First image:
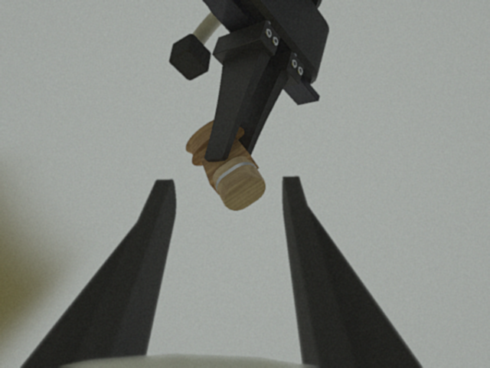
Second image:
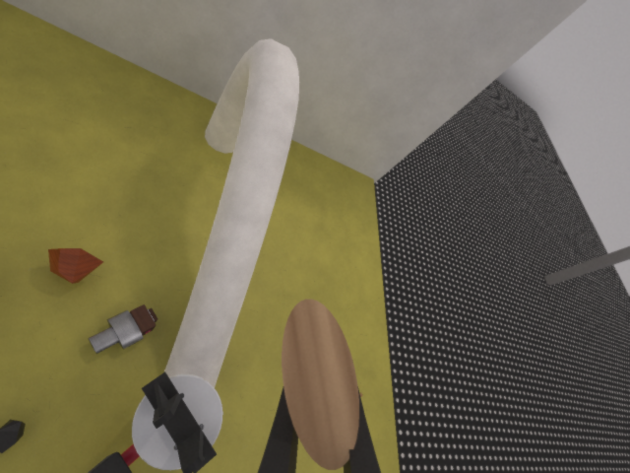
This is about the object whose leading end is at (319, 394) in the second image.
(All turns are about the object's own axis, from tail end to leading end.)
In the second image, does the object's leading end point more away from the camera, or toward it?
Away
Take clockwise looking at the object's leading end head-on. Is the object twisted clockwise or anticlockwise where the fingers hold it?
Clockwise
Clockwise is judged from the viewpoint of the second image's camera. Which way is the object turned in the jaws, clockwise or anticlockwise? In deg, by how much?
Anticlockwise, 11°
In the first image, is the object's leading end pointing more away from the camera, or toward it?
Toward
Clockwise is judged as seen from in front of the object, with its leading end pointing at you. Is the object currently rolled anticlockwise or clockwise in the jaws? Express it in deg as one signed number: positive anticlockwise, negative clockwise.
-11
